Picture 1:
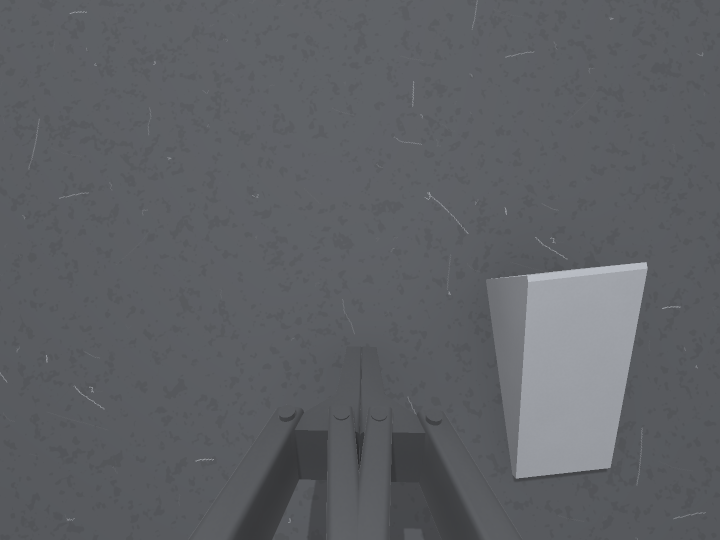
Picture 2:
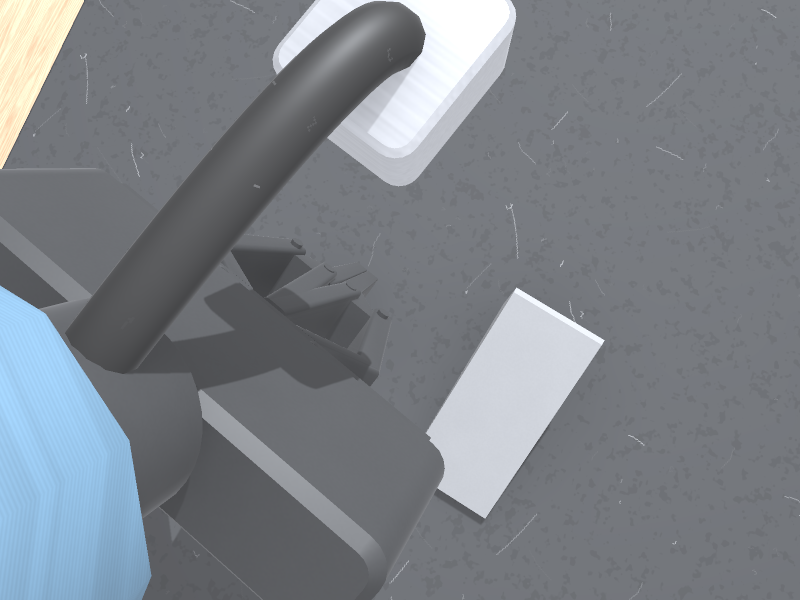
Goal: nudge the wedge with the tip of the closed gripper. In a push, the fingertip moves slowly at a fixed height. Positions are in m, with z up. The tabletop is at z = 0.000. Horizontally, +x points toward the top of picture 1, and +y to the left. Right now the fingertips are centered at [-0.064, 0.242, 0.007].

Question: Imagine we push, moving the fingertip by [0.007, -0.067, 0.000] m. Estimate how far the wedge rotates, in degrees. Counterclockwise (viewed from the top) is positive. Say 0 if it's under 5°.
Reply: 0
